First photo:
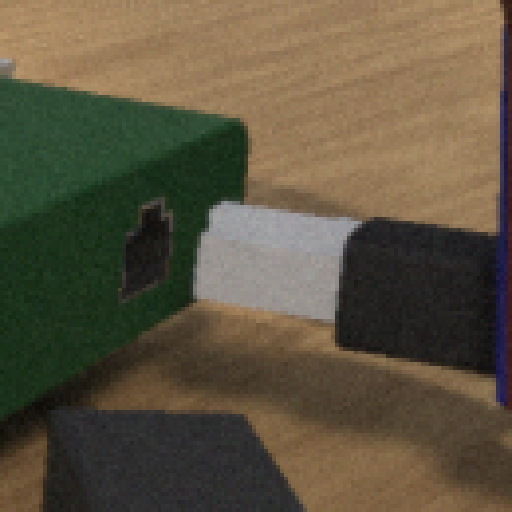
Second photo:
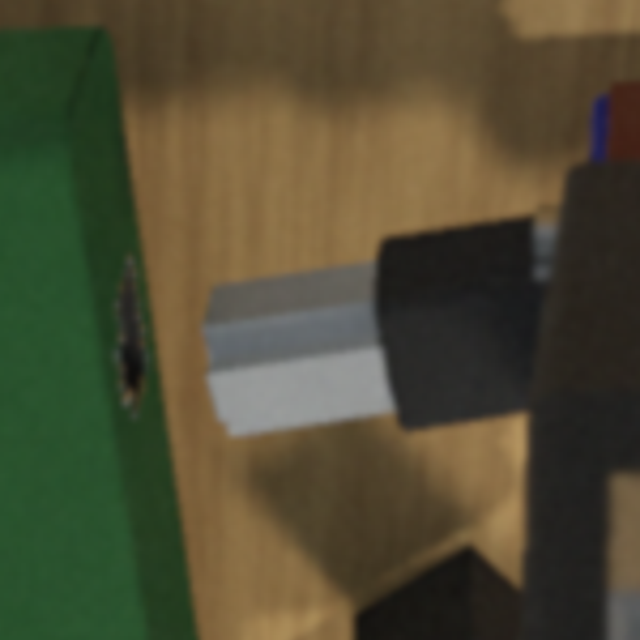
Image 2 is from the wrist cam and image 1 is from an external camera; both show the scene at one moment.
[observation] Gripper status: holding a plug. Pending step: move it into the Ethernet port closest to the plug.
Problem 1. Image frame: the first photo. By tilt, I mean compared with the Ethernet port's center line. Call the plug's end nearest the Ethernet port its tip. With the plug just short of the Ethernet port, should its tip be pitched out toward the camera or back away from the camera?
Back away from the camera

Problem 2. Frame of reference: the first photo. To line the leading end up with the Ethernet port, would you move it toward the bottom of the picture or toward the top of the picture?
Down

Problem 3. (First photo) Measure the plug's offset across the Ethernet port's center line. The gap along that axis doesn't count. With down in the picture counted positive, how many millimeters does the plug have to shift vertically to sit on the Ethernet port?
1 mm

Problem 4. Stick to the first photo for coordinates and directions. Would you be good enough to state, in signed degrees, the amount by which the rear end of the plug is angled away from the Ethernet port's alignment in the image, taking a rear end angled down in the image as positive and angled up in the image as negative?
-2.4°

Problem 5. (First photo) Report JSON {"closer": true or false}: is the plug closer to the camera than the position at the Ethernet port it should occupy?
{"closer": true}
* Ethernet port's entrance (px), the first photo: (147, 256)
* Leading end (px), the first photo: (210, 256)
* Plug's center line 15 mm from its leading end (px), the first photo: (352, 279)
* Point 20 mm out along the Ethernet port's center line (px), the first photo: (325, 294)
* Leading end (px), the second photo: (220, 360)
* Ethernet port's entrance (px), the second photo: (132, 336)
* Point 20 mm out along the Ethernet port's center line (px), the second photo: (359, 323)
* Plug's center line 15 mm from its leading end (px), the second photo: (388, 334)
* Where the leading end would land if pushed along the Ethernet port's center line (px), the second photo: (131, 366)
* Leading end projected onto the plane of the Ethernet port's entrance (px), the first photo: (142, 241)

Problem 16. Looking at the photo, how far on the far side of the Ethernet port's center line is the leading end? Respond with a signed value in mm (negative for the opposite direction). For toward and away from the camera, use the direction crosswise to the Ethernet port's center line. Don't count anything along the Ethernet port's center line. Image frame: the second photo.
-1
